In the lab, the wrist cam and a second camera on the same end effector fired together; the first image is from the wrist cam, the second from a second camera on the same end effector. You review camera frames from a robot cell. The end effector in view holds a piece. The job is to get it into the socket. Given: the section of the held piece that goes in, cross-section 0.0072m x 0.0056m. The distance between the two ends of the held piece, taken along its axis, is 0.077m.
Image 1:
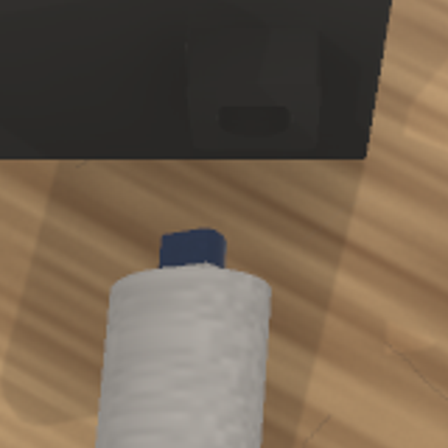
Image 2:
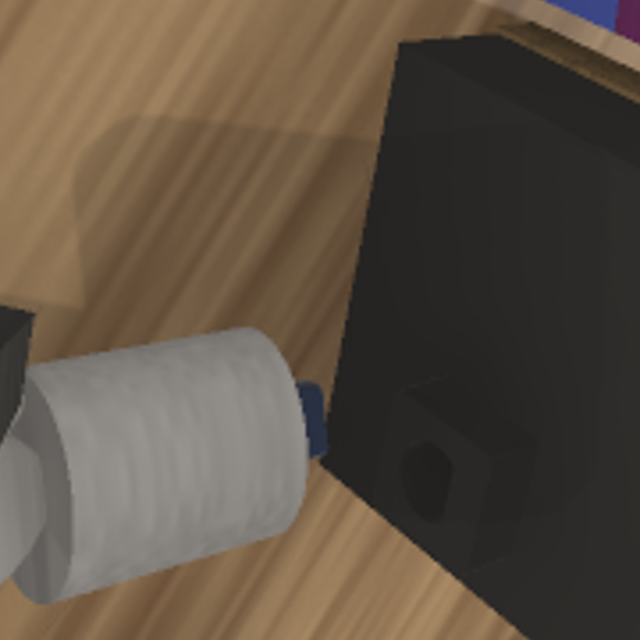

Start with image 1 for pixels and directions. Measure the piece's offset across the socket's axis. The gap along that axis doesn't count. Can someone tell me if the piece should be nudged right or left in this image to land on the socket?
It should be nudged right.

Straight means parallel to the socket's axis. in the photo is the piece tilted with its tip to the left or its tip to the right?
right

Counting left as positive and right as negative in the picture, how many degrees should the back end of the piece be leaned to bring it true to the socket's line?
-3°

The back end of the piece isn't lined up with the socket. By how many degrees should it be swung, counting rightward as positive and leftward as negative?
+3°

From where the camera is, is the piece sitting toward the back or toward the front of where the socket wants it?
back

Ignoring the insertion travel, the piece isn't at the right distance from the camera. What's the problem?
It's too far from the camera.

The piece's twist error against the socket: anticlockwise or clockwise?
The twist error is anticlockwise.
